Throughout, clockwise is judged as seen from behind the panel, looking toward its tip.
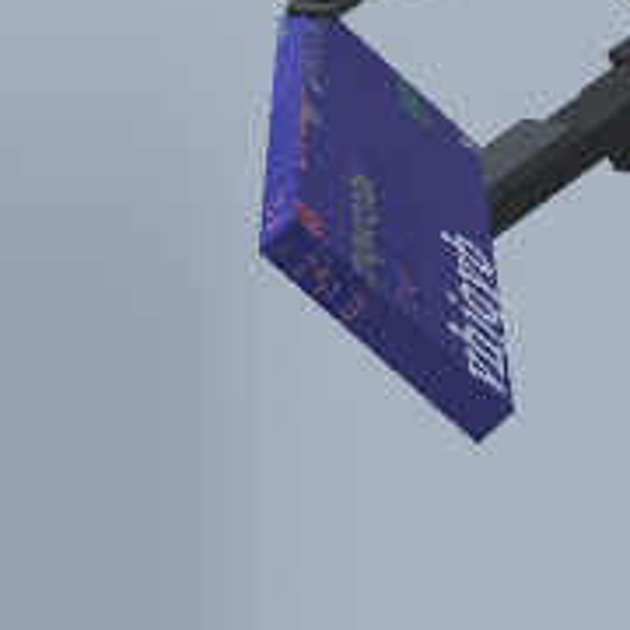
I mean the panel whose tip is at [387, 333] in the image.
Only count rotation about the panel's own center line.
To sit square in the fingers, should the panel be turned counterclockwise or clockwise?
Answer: Counterclockwise
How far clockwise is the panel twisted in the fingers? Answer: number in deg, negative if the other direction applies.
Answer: +22
